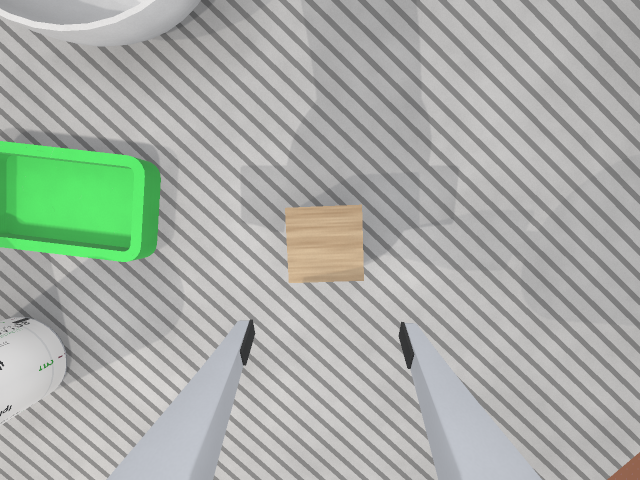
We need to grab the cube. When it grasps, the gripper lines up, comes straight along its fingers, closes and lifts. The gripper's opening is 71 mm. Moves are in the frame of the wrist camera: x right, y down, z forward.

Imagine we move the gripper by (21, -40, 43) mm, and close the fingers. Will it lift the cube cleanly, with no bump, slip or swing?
No.

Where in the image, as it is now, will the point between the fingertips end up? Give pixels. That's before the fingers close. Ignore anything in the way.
(357, 243)

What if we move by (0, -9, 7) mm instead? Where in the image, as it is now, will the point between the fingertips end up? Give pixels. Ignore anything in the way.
(326, 305)

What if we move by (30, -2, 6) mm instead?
(385, 319)

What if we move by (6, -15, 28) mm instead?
(335, 286)

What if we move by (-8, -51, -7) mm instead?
(308, 221)
